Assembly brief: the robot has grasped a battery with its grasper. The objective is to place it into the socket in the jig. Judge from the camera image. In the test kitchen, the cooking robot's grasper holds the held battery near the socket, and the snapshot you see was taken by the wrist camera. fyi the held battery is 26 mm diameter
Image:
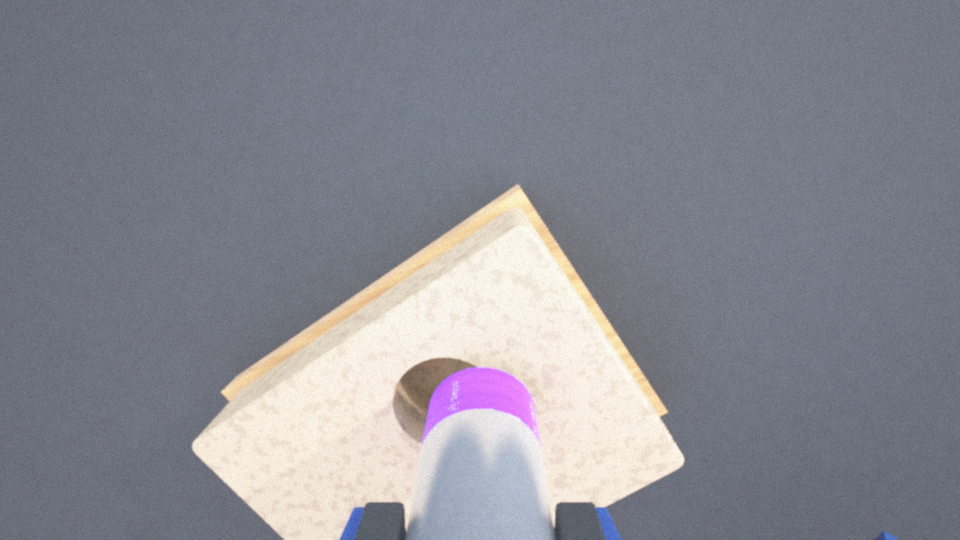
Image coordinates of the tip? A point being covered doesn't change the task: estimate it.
[481, 412]
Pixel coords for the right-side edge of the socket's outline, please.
[498, 407]
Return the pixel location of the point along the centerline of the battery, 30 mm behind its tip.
[480, 512]
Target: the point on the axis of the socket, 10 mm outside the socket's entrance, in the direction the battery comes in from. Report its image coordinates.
[442, 429]
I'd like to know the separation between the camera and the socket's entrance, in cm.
12.5 cm
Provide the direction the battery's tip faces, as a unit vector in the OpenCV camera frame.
[0.01, -0.33, 0.94]
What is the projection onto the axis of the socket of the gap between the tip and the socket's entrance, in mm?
3.9 mm
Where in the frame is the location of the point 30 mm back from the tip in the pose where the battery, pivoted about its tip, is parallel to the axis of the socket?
[481, 507]
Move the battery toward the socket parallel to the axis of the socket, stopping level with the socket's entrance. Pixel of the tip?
[481, 403]
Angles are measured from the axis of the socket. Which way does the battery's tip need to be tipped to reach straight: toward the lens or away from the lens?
Away from the lens, by 2°.
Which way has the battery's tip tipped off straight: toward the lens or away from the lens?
Toward the lens, by 2°.
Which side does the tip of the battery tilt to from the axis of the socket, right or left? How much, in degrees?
0 deg
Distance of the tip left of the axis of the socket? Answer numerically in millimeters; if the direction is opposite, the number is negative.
-9.2
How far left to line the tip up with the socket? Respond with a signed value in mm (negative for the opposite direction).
9.2
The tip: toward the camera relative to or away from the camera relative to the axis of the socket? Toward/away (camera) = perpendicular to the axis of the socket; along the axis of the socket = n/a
Toward
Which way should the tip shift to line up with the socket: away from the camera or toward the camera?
Away
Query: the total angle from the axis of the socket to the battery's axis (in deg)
2 deg
